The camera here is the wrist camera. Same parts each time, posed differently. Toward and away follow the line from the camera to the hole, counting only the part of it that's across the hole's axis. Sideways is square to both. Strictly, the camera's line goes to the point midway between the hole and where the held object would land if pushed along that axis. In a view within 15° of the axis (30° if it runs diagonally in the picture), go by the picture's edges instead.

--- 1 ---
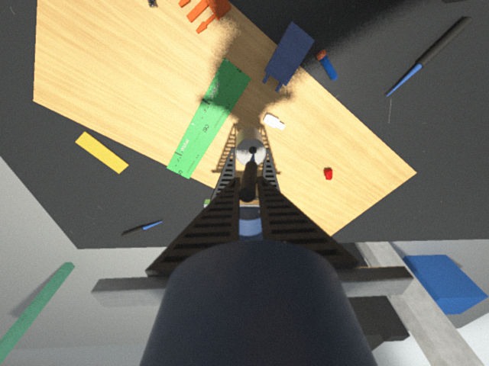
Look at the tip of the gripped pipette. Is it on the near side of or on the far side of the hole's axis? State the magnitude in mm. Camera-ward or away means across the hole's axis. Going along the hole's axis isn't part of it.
2.9 mm to the far side
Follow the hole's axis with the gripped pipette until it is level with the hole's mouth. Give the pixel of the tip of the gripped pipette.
(253, 152)

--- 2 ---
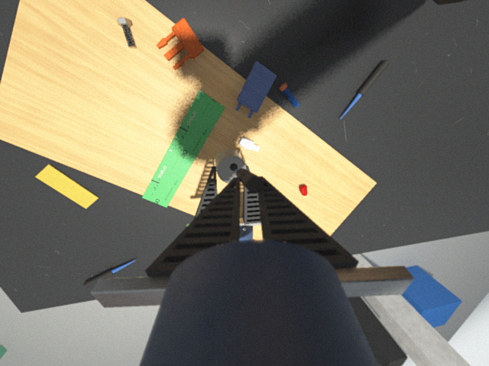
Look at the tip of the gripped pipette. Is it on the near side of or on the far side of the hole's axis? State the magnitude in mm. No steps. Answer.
2.5 mm to the far side
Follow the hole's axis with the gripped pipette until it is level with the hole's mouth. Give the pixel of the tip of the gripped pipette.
(235, 168)

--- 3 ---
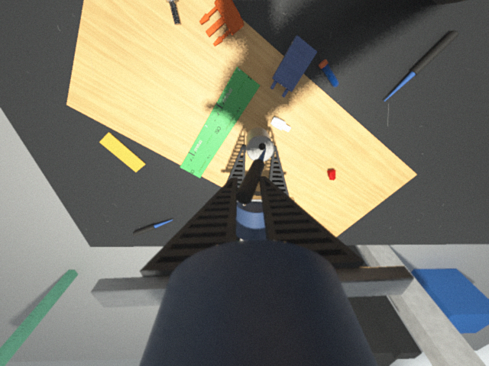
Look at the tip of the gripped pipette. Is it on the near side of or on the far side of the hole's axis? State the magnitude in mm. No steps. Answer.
5.1 mm to the near side
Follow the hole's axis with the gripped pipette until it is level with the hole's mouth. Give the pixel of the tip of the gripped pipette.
(263, 142)

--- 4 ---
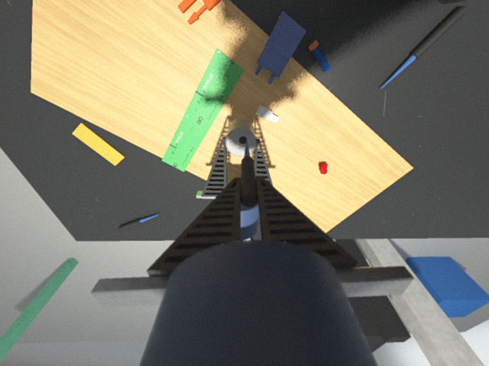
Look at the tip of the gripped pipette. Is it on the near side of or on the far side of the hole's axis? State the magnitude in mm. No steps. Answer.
0.1 mm to the near side
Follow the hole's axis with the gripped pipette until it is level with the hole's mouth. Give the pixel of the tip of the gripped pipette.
(246, 140)

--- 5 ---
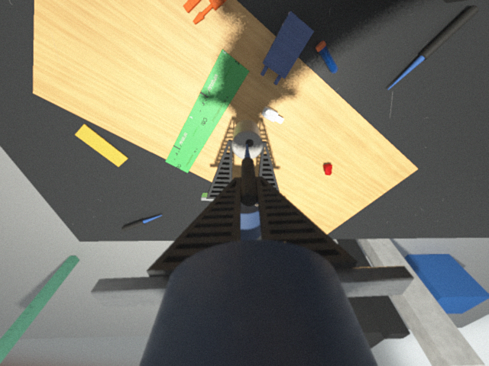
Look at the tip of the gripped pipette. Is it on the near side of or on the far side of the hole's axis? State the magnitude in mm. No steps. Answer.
0.5 mm to the far side
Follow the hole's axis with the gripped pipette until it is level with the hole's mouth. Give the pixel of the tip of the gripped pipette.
(246, 143)

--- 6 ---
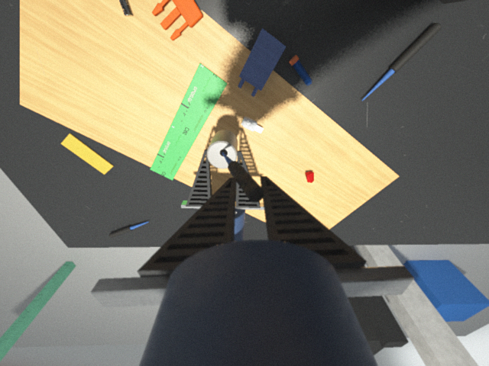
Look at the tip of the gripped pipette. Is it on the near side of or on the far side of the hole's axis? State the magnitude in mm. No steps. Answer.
3.3 mm to the near side
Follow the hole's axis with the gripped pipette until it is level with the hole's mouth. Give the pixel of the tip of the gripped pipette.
(223, 150)

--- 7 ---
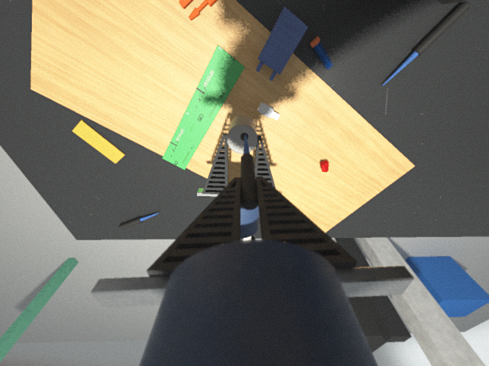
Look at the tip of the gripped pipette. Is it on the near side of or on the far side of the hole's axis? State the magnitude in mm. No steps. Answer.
4.8 mm to the near side
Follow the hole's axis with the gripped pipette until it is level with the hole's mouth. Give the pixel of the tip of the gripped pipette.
(245, 132)

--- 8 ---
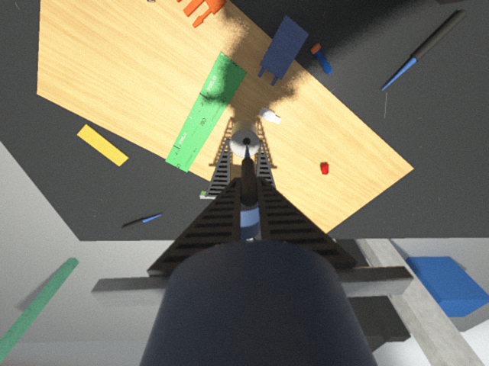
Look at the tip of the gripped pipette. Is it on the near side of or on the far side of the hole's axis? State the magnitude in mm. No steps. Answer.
0.0 mm
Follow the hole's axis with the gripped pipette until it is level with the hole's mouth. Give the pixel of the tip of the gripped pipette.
(246, 141)
